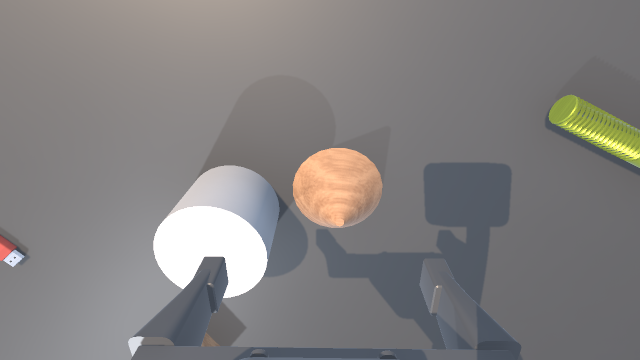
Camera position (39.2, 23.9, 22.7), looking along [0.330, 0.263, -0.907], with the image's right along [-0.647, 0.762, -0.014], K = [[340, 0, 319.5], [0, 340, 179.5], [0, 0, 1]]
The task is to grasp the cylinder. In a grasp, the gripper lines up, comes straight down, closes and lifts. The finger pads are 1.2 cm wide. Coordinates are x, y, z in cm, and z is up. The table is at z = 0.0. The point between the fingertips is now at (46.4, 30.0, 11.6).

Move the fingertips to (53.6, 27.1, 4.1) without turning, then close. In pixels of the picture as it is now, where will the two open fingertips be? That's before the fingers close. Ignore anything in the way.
(159, 239) and (280, 240)

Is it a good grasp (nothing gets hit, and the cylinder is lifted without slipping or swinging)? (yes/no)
yes
